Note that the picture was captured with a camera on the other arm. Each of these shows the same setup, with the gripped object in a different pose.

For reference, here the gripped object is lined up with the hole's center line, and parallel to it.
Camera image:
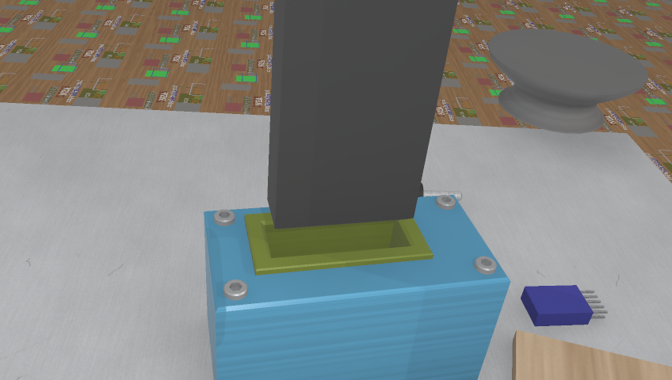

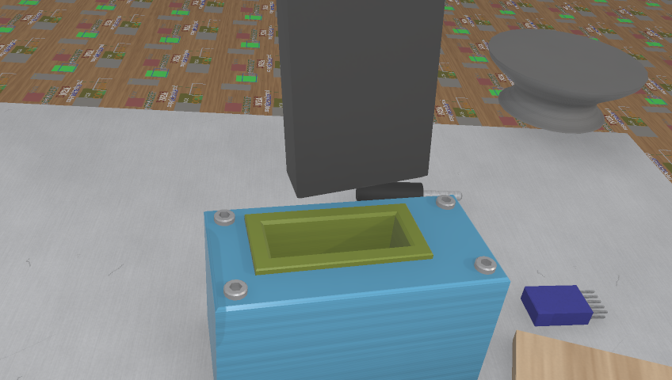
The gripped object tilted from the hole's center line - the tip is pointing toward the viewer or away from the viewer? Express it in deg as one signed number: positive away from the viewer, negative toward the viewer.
2

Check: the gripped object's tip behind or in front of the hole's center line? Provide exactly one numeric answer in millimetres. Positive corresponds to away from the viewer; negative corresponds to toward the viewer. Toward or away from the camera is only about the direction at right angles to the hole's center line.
12.5

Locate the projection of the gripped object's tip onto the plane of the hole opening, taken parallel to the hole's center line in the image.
(352, 208)

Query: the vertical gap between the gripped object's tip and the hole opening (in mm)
11.4
